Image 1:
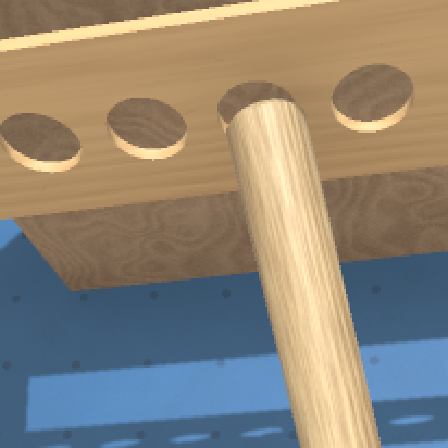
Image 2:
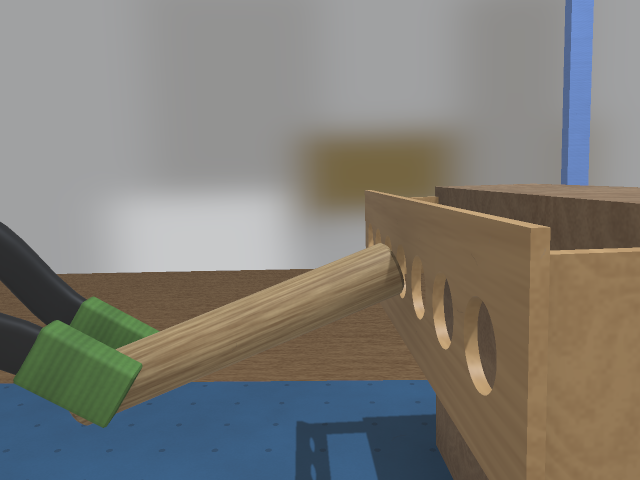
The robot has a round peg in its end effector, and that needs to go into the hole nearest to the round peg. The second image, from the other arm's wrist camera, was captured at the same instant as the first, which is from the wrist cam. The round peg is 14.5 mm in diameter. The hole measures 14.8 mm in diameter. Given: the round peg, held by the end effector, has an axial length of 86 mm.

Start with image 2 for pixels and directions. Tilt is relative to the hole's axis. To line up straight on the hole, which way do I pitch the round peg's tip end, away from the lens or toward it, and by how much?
Toward the lens, 5.9°
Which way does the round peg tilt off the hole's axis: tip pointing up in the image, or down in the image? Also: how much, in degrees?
up, 19.8°
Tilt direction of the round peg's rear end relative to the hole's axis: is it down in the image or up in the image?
down
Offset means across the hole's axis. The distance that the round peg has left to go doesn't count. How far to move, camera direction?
1.6 mm away from the camera.
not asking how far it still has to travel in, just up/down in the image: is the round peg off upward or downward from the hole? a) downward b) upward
b
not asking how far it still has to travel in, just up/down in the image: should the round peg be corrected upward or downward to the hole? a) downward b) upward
a
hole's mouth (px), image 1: [257, 115]
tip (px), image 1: [264, 118]
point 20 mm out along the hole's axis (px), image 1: [261, 211]
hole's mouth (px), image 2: [401, 270]
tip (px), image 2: [393, 266]
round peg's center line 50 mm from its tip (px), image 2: [215, 340]
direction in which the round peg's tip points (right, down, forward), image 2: [0.92, -0.36, 0.15]
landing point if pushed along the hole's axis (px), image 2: [402, 266]
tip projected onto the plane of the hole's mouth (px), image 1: [263, 108]
